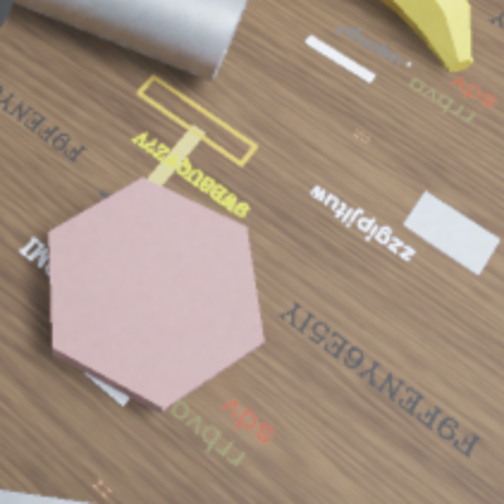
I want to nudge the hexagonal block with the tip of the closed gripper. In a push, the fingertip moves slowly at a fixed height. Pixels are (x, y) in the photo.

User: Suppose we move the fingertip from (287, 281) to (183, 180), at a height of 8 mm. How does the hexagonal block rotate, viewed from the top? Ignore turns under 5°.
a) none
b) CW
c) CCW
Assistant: c
